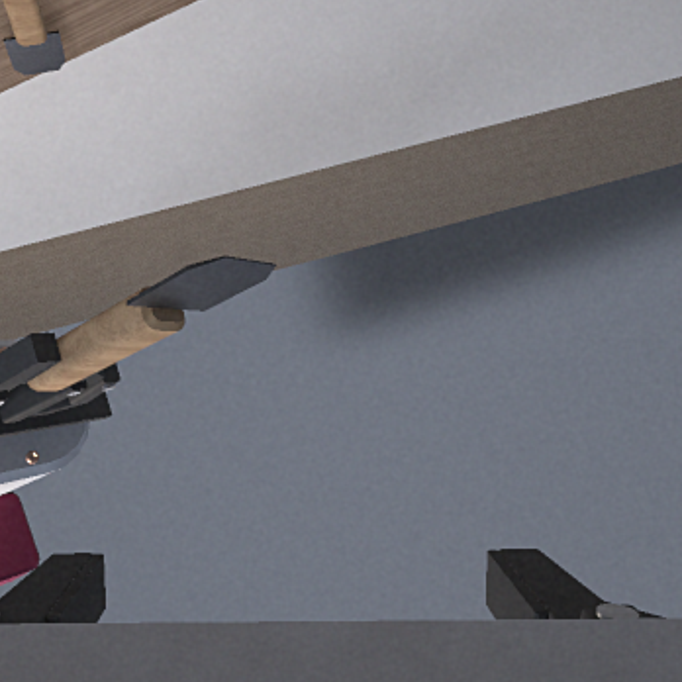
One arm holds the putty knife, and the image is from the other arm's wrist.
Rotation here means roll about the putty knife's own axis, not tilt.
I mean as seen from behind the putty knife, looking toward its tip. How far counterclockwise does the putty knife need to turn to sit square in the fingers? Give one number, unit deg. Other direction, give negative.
-5
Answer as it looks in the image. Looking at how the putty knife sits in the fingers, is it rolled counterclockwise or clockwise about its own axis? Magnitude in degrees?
clockwise, 5°
